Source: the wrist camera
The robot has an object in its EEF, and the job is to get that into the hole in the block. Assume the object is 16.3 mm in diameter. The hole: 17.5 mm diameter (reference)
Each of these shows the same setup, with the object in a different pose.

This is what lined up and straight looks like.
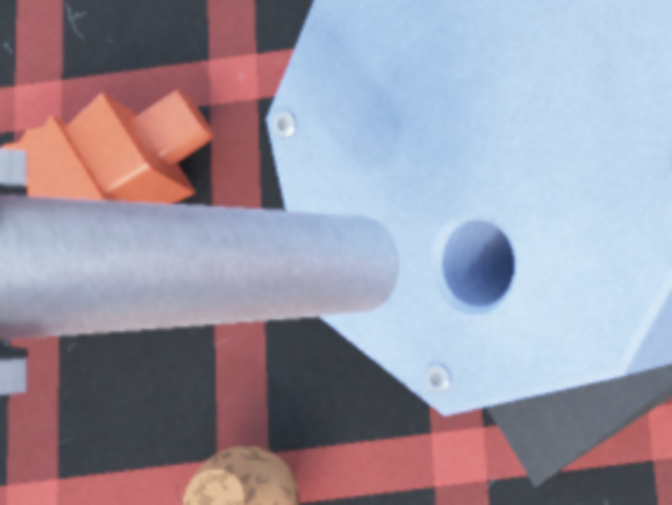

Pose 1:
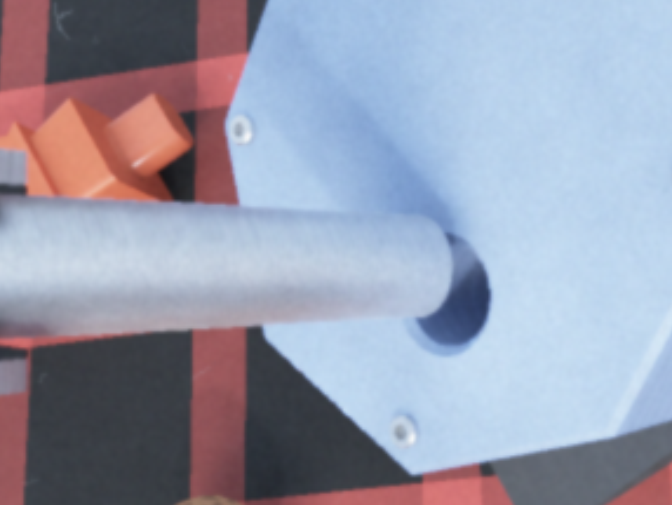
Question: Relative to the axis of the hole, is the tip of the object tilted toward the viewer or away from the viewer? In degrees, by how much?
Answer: Toward, 8°

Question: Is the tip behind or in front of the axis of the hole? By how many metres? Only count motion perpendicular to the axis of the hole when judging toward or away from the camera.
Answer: Behind, 0.001 m

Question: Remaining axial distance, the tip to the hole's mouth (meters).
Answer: 0.003 m

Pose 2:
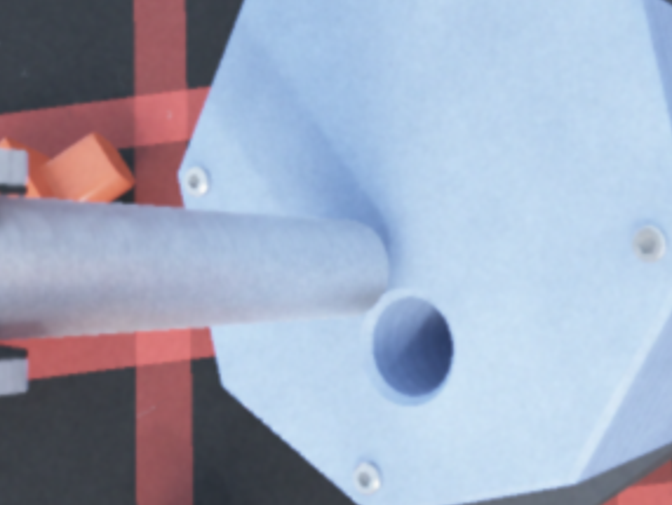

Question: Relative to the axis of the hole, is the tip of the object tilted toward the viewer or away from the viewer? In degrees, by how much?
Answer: Away, 2°

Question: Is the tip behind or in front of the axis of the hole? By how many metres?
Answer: Behind, 0.006 m

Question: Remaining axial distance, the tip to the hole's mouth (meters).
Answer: 0.003 m

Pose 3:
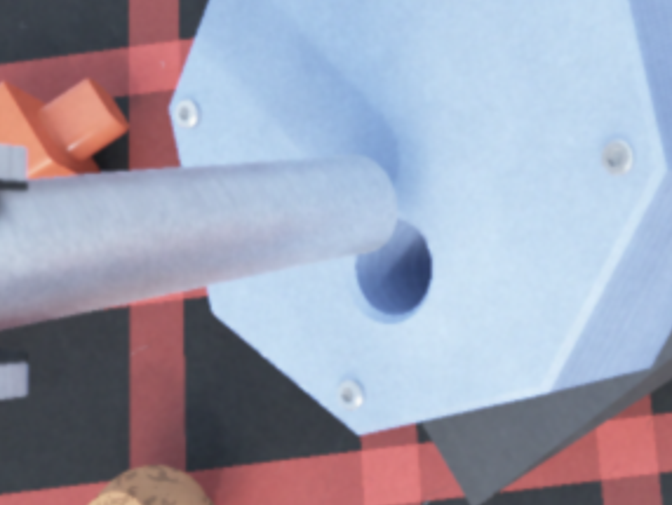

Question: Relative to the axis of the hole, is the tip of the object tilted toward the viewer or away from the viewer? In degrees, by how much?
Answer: 0°

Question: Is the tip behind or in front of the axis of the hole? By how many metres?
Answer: In front, 0.003 m

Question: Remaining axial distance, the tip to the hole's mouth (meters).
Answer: 0.009 m

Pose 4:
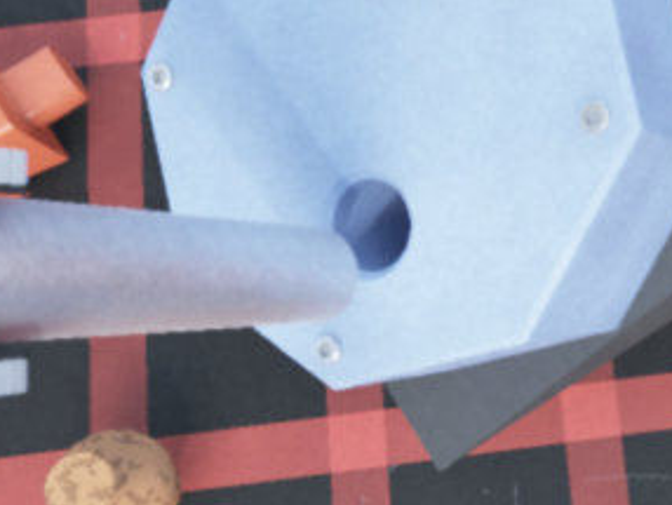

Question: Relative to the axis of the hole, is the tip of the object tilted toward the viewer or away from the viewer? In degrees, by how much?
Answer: Away, 5°

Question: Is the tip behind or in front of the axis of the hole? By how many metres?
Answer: In front, 0.001 m

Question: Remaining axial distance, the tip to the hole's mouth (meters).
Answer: 0.012 m

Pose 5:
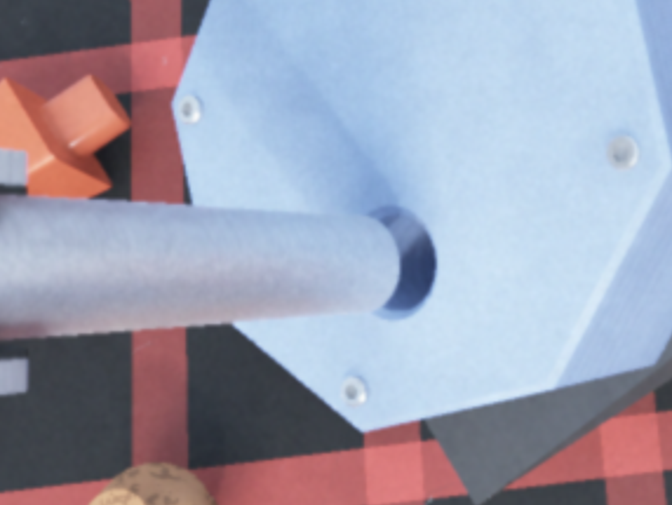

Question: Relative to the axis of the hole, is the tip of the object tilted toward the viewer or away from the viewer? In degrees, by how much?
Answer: 0°

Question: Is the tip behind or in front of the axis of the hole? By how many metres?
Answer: In front, 0.002 m

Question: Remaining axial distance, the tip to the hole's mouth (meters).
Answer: 0.008 m

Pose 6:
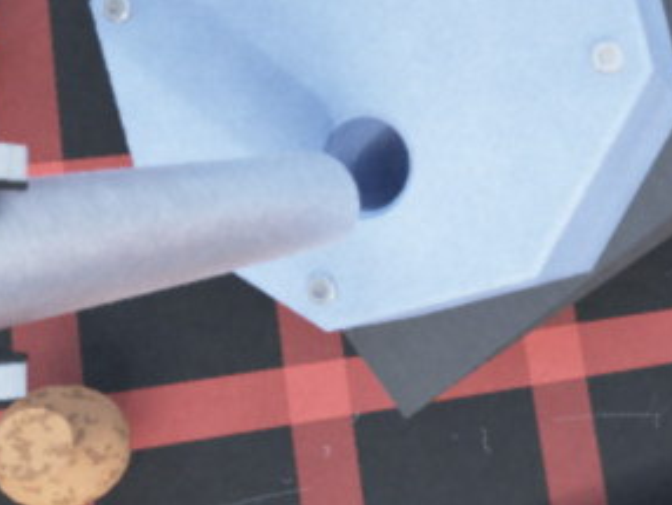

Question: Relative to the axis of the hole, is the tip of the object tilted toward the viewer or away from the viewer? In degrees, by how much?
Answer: Toward, 5°

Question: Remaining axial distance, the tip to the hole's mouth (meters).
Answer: 0.013 m

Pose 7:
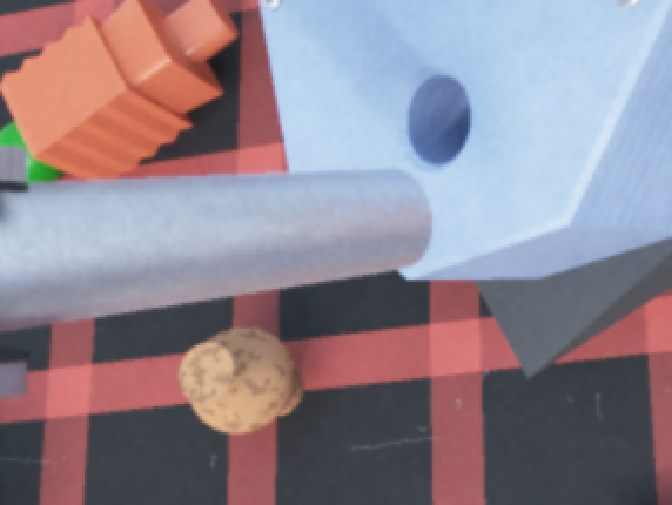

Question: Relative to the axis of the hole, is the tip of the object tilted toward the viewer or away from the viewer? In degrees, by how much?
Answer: Away, 1°

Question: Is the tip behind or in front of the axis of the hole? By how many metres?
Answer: In front, 0.020 m

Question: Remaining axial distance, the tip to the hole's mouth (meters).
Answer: 0.023 m
